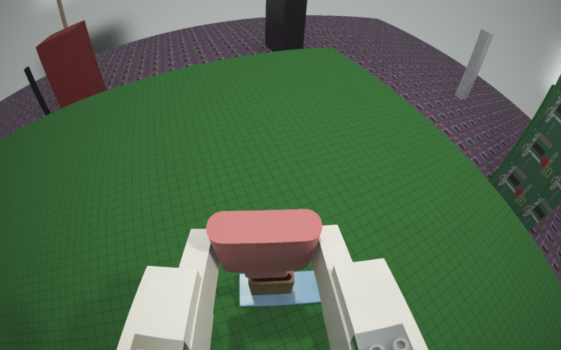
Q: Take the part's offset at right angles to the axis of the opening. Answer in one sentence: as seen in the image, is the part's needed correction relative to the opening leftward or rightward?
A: Its needed correction is rightward.
